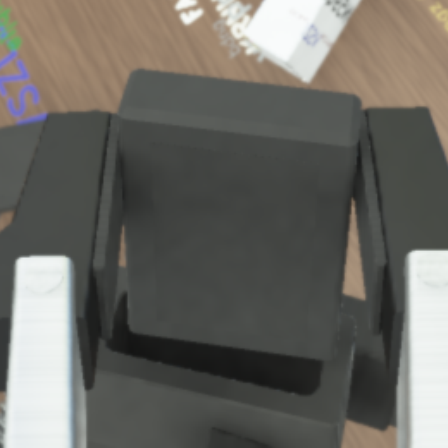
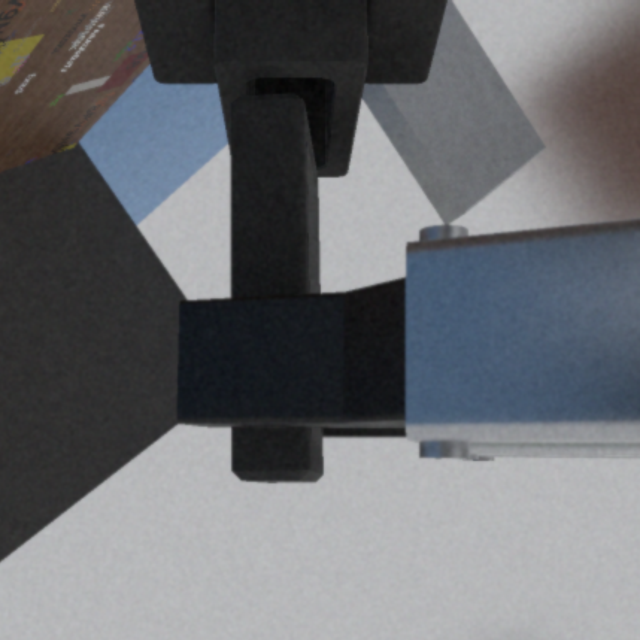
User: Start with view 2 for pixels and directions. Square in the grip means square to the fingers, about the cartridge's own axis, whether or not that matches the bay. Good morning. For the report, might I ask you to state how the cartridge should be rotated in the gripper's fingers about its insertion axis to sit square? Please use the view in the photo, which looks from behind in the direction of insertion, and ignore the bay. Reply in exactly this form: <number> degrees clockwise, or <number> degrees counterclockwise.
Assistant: 9 degrees counterclockwise

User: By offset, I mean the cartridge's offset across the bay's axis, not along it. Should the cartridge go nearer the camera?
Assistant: No

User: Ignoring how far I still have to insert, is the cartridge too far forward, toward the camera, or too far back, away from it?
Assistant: It's too far forward.

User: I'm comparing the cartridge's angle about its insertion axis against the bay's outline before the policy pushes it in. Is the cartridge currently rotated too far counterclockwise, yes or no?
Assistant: Yes.

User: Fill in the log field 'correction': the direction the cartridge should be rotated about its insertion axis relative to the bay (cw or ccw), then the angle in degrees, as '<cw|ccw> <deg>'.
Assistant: cw 5

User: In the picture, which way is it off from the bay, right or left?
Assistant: left

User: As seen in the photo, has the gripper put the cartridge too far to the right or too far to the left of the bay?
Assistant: It has put it too far to the left.

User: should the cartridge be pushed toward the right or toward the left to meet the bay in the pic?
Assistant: toward the right
